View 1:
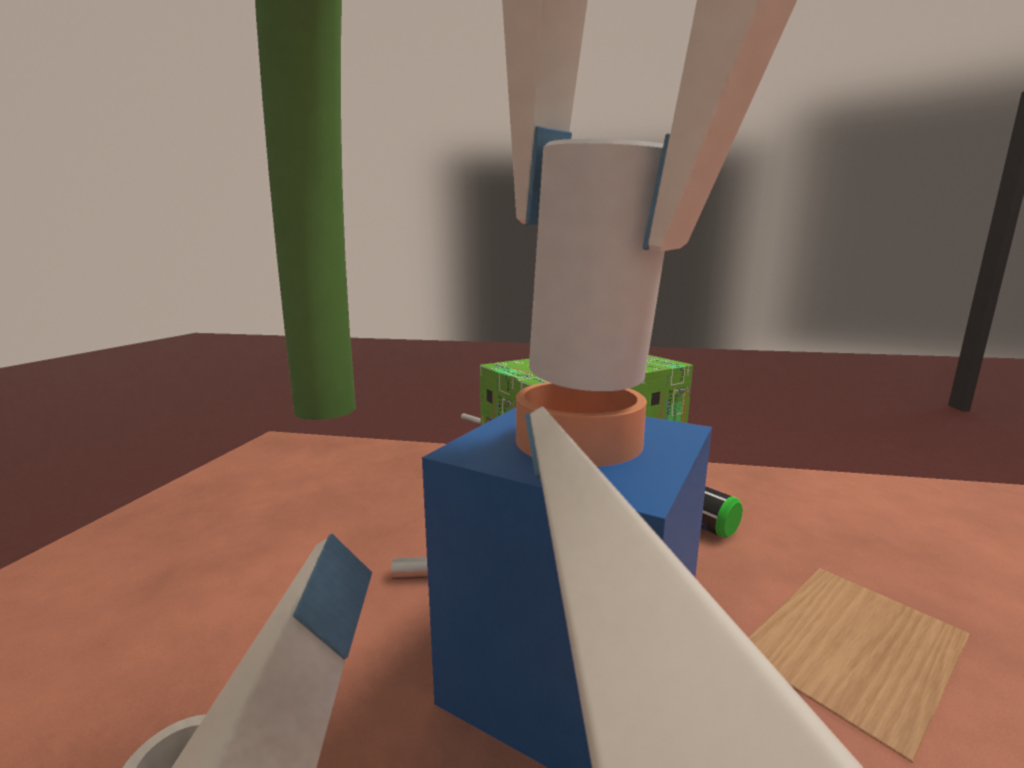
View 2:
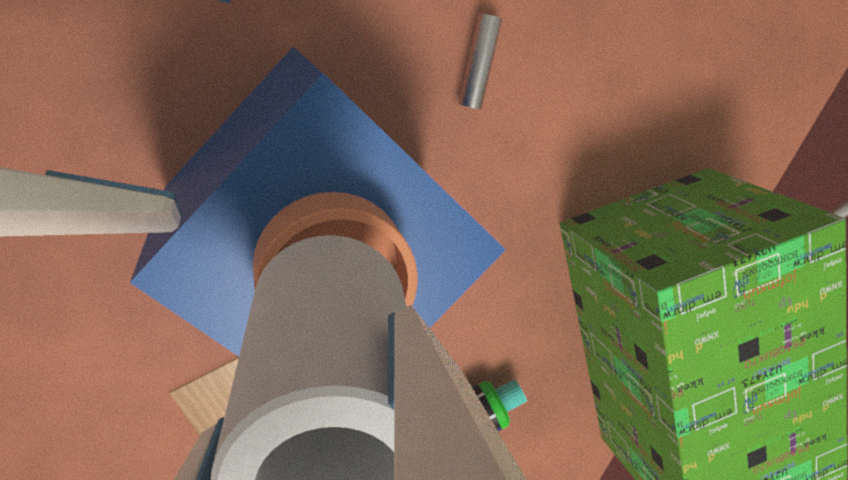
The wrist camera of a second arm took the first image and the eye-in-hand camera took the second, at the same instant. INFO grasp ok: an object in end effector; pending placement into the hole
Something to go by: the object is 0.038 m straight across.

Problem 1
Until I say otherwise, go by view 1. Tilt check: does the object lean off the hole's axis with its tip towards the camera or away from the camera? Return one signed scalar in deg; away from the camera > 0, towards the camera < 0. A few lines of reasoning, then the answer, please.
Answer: If it were straight, the object would be seen about 77° from end-on
It's seen about 71° from end-on
Its back end leans 77 - 71 = 6° towards the camera, so its tip points away from the camera
Answer: +6
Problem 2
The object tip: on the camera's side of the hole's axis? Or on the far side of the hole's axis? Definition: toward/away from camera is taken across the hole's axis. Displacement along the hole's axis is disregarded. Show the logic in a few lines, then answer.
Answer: View 1: tip at (585, 369), hole at (580, 396)
View 2: tip at (329, 305), hole at (338, 287)
Let g be the gap along the axis, d the offset away from view 1's camera, and s the offset to the right in view 1
s ≈ 1.6 mm
In view 1 it looks 8.9 mm out along the axis: 0.96 g + 0.27 d = 8.9
In view 2 it looks -3.6 mm across the axis (right is positive): 0.77 d - 0.64 s = -3.6
Solving: g = 10.2 mm, d = -3.3 mm
Answer: Camera's side
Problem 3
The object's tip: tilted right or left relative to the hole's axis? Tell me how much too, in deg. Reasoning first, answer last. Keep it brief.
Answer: Tip at (585, 369)
50 mm back along its center line: (603, 209)
If it were straight, that would be at (592, 210)
The difference has a component of 11.4 px right
At about 3.37 px/mm, that's 11.4 / 3.37 = 3.4 mm
Its back end leans asin(3.4 / 50) = 4° that way, so its tip points left
Answer: 4 degrees left
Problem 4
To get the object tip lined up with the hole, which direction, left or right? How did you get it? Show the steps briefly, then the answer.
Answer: Tip at (585, 369), hole at (580, 396)
Gap along the axis ≈ 10.2 mm
Pushed straight in, it lands at (584, 398)
Its miss has a component of 4.7 px right
Scale that way ≈ 2.96 px/mm
Offset = 4.7 / 2.96 = 1.6 mm
Answer: Left
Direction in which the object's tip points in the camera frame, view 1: [-0.05, 0.93, 0.36]
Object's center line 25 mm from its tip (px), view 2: (330, 356)
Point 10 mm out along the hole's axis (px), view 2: (344, 303)
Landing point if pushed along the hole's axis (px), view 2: (325, 289)
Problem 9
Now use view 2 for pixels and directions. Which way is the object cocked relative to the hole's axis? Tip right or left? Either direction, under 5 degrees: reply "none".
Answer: Right
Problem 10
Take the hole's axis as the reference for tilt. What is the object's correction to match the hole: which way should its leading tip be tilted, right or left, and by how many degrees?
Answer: Left, 7 degrees
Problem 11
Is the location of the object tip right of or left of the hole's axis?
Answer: Left
